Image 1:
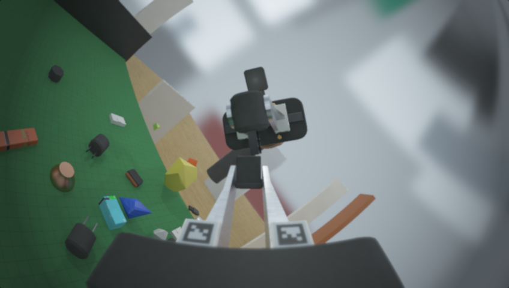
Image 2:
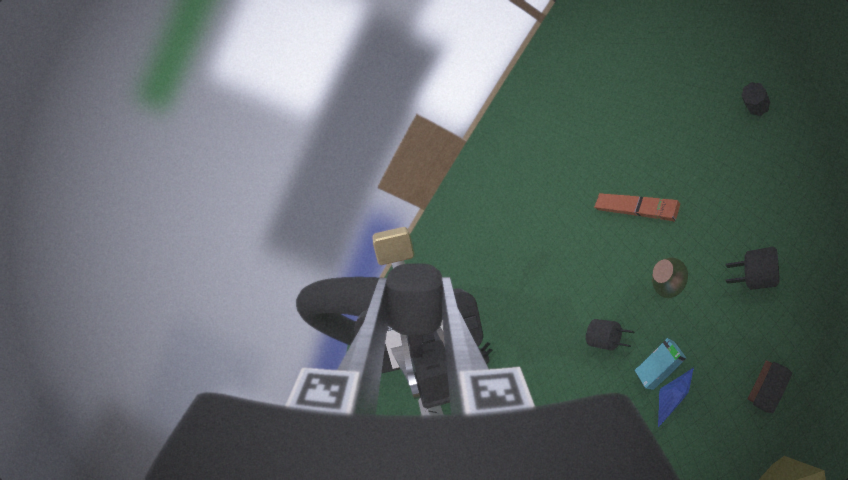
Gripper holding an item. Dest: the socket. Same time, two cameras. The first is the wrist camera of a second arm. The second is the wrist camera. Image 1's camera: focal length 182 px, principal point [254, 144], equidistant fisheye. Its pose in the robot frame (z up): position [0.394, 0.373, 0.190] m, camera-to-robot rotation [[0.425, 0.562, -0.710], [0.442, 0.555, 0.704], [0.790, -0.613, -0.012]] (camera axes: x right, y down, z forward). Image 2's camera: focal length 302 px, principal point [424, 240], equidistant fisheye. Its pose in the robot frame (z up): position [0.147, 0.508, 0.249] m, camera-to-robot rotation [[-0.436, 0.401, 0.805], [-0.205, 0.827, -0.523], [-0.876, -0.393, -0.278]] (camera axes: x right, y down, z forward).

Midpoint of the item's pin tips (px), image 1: [256, 154]
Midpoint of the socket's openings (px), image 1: [249, 156]
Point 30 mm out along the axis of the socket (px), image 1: [249, 119]
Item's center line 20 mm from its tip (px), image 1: [252, 128]
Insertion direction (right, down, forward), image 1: [0.00, 1.00, -0.03]
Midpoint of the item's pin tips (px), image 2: [416, 349]
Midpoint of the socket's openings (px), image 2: [430, 358]
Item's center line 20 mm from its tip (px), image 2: [415, 320]
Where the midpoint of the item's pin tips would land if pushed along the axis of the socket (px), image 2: [417, 351]
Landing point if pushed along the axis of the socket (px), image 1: [256, 156]
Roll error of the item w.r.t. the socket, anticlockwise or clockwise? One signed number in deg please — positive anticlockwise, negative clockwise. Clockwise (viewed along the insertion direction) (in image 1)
-9.9
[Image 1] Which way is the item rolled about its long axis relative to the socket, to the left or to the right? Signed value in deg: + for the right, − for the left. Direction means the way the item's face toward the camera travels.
-9.9
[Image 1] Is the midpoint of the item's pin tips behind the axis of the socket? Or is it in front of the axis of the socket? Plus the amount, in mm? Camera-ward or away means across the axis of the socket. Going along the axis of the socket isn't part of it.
In front, 8 mm
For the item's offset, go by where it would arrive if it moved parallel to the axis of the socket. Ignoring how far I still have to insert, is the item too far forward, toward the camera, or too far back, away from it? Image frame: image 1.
It's too far forward.
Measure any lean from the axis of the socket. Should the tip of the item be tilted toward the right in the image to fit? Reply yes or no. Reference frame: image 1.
no
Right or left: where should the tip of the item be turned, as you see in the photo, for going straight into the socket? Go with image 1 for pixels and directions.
left
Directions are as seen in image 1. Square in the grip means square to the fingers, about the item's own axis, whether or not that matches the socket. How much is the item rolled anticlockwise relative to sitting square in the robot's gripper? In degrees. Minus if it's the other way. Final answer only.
0.0
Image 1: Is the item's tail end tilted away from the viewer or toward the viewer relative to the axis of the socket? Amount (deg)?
0.0°
